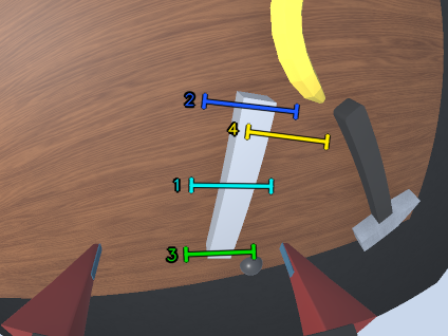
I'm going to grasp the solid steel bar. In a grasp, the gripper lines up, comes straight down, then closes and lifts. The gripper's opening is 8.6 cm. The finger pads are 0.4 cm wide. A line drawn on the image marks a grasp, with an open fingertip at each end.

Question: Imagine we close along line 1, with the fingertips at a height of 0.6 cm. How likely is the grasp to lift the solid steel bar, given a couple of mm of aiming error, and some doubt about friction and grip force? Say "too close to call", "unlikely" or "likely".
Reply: likely
